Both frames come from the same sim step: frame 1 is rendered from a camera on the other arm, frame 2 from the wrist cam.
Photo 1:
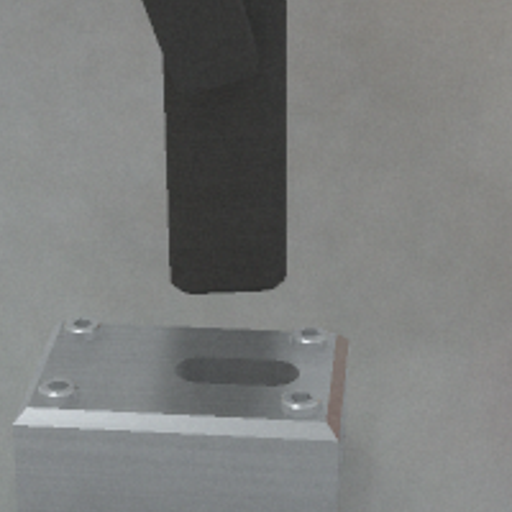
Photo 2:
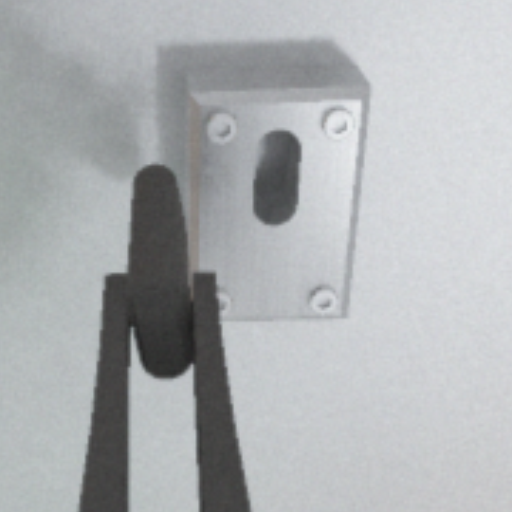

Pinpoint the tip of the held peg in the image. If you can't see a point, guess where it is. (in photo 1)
[228, 285]

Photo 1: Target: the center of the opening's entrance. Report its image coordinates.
[237, 371]

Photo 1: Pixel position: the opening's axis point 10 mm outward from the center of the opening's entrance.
[237, 307]

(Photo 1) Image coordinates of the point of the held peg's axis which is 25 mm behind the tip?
[225, 125]

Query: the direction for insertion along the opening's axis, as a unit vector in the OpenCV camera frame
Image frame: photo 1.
[0.02, 0.86, 0.50]

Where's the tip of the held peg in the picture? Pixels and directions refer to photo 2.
[160, 208]

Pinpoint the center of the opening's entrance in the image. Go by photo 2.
[276, 179]

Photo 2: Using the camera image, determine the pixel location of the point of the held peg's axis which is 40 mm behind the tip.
[160, 318]

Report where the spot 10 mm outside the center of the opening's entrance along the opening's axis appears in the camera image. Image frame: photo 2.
[283, 200]

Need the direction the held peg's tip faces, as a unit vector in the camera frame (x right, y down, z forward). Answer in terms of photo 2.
[0.04, -0.58, 0.81]

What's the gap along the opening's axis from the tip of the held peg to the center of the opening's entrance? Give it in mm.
3.7 mm

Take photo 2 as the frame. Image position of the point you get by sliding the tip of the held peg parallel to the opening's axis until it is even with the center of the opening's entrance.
[160, 200]

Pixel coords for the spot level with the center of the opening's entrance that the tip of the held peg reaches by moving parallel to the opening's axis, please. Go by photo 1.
[228, 307]

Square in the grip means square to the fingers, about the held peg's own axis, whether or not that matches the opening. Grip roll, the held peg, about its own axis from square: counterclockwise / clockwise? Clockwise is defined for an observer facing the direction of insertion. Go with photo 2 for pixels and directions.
Counterclockwise

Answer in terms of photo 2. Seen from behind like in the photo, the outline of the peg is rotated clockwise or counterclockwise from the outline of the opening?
counterclockwise

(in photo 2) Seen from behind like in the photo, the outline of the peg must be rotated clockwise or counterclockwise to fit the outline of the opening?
clockwise

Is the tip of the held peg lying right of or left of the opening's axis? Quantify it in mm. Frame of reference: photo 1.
Left, 1.3 mm

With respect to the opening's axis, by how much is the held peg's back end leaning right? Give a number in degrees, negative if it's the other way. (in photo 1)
-1
